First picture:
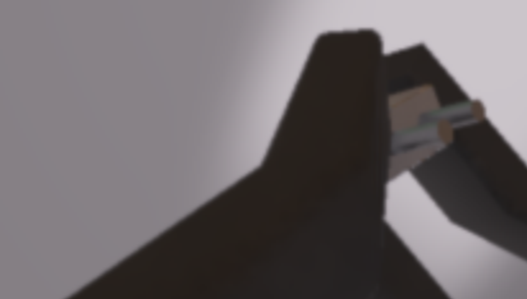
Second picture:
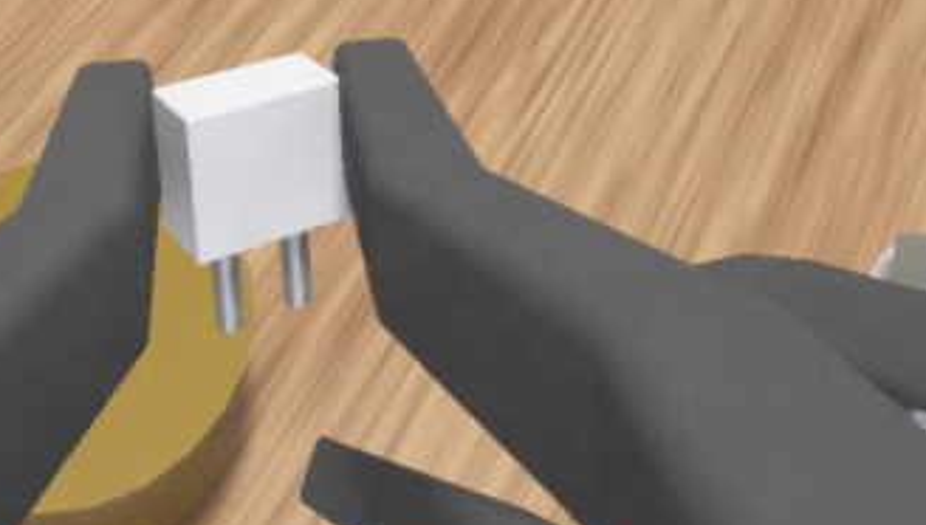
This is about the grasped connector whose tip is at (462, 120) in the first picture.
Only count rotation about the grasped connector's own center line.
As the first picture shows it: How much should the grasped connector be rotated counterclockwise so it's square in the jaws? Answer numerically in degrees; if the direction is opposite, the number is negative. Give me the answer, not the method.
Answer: 24
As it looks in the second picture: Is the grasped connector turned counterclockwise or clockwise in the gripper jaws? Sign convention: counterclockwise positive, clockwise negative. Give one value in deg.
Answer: 24
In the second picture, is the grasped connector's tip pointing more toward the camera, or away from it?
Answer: away
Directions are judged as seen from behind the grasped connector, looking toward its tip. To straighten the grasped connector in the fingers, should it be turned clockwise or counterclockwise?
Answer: clockwise
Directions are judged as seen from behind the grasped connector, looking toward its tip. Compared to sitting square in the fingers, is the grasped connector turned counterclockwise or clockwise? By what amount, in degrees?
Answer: counterclockwise, 24 degrees
